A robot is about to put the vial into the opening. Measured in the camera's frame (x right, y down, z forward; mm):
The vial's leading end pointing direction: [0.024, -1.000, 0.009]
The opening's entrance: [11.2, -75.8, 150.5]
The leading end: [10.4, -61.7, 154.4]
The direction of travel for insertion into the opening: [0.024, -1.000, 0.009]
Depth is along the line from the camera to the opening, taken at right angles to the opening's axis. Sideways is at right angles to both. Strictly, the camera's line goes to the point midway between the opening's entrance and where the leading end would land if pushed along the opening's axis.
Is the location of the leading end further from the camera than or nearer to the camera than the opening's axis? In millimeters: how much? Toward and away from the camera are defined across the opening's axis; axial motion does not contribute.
3.9 mm further
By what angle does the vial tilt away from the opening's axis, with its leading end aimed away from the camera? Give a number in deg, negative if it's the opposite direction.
0
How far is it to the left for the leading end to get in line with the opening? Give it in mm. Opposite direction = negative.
-0.7
